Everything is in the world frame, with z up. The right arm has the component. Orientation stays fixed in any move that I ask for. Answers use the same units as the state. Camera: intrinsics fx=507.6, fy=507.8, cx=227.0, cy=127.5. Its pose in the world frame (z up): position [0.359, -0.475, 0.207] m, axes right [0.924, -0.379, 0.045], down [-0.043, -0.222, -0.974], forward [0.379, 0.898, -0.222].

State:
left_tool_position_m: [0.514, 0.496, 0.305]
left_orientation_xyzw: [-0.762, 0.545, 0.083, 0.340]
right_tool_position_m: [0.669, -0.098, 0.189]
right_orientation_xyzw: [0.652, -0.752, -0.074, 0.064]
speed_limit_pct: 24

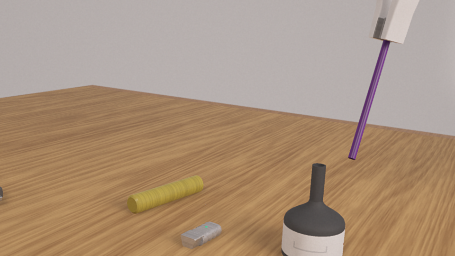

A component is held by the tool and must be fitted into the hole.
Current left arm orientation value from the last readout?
[-0.762, 0.545, 0.083, 0.340]
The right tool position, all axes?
[0.669, -0.098, 0.189]
